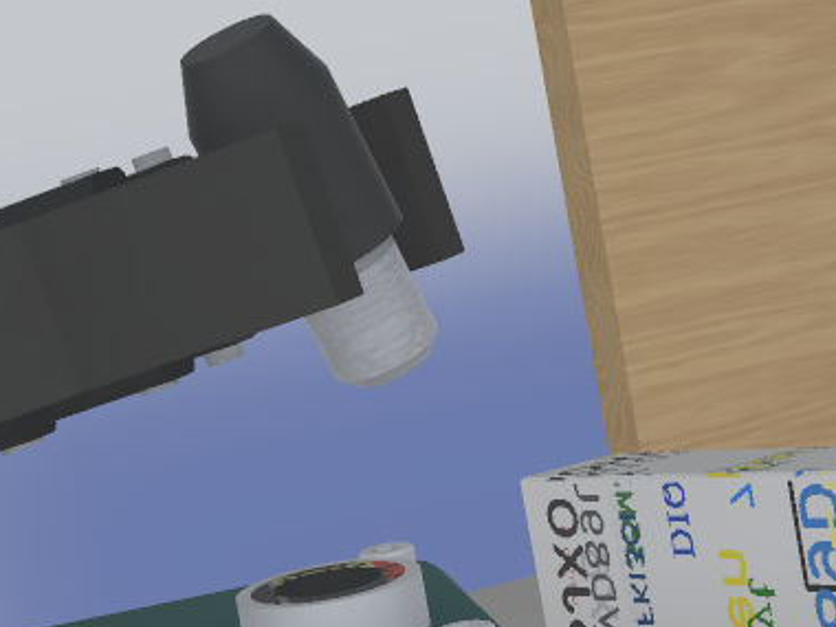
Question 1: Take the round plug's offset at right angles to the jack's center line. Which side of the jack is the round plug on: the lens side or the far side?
the lens side
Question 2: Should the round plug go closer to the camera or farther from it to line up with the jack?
Farther
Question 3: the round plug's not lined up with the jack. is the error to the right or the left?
to the right
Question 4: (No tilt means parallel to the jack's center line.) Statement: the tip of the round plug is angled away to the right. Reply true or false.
true
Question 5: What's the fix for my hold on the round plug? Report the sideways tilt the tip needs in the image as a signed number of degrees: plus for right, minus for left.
-16.6°
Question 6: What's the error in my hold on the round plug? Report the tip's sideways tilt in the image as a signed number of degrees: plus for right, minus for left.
16.6°
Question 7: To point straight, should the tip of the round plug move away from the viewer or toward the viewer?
toward
